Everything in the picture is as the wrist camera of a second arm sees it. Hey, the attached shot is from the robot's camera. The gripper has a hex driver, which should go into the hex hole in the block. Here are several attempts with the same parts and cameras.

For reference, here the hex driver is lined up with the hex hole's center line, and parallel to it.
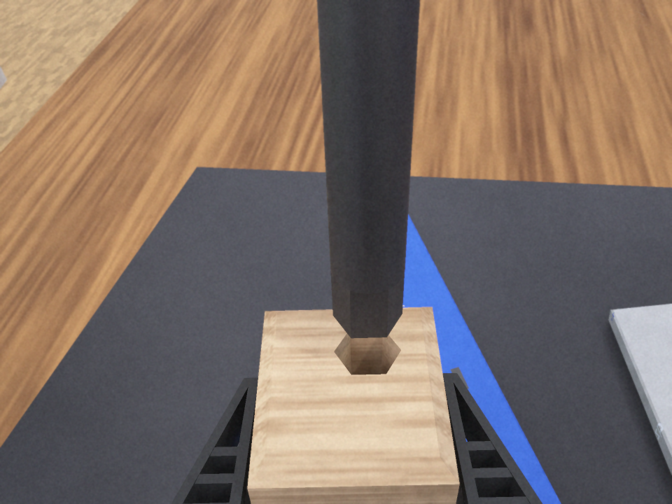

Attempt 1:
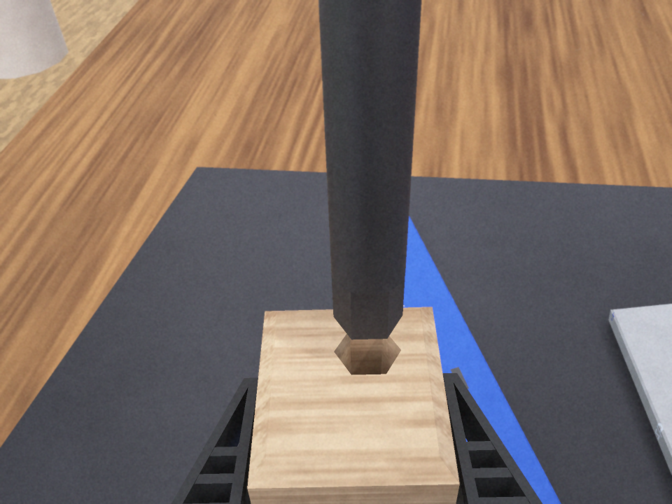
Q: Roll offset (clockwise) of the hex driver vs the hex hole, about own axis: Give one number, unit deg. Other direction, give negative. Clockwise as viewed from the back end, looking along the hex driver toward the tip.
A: 0.0

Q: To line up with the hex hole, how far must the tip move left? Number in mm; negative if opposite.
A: 0.1
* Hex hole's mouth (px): [367, 350]
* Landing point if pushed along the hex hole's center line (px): [368, 350]
